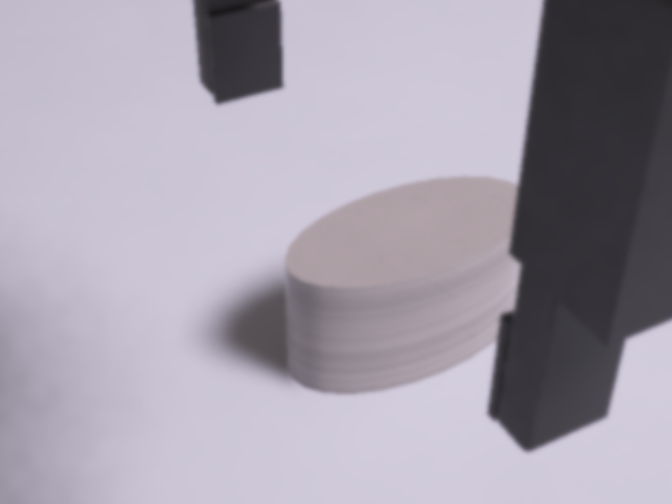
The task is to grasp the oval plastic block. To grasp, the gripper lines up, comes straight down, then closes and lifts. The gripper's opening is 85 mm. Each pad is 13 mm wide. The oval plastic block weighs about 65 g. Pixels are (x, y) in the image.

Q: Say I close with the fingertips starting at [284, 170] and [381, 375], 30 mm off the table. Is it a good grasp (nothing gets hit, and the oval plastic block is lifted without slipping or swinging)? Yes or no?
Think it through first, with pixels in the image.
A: Way in: clear.
The fingers overlap it by 6 mm from their tips.
Width at the pads: 31 mm
Once gripped, the pads press on it about 15° from head-on.
Weight: about 65 g
Center of mass: [409, 282], 23 mm horizontally from the middle of where it's gripped
The pads can hold that.
Answer: Yes
